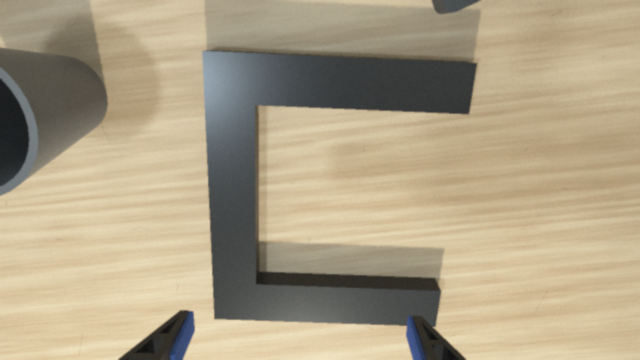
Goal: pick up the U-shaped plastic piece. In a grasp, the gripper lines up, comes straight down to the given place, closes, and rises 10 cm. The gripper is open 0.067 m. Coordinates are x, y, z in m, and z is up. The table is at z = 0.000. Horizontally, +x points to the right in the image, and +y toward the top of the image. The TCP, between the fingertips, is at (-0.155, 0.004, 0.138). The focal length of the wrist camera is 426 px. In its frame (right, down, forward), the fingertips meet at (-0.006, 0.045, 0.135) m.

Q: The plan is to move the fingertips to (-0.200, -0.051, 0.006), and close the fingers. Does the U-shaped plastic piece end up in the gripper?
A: Yes.
